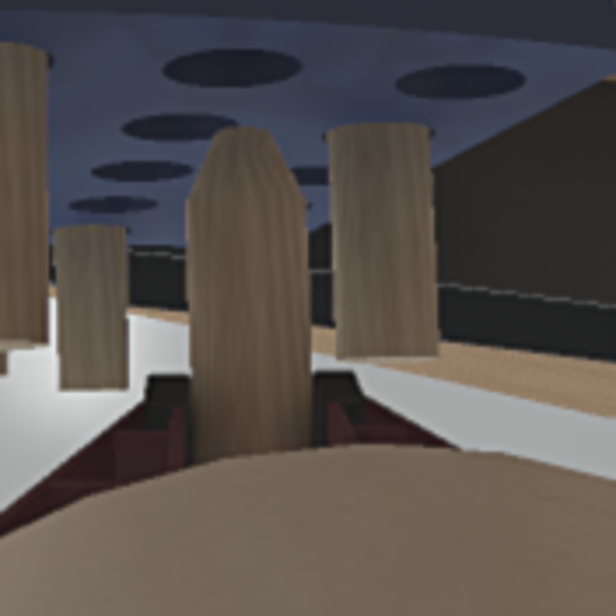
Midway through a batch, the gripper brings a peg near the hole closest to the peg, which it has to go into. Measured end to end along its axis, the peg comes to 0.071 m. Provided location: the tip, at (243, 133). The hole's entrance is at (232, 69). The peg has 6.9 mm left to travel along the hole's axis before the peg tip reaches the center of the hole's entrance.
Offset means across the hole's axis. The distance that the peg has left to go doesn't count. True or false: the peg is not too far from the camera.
False

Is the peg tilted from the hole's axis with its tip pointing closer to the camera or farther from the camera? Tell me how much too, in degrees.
farther, 1 degree
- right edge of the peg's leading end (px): (270, 133)
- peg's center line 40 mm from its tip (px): (252, 416)
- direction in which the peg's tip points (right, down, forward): [-0.02, -1.00, 0.01]
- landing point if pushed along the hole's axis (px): (241, 87)
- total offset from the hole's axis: 9 mm
